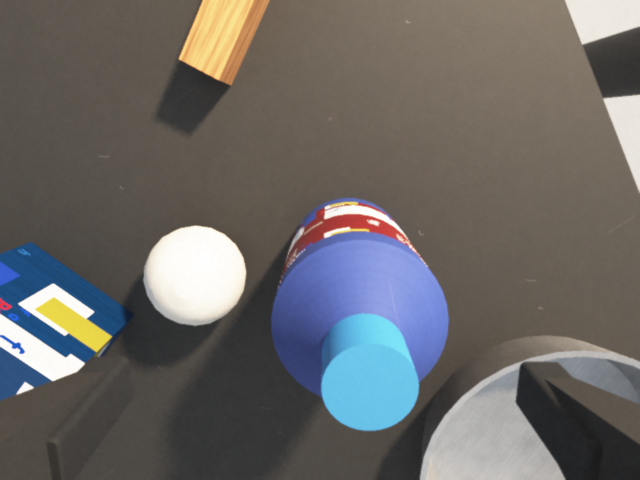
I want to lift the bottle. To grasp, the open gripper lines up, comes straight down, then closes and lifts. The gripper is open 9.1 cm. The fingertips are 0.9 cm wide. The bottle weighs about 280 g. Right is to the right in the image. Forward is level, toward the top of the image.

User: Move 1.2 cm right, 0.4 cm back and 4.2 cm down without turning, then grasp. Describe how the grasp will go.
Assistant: It's held firmly, and lifts cleanly.
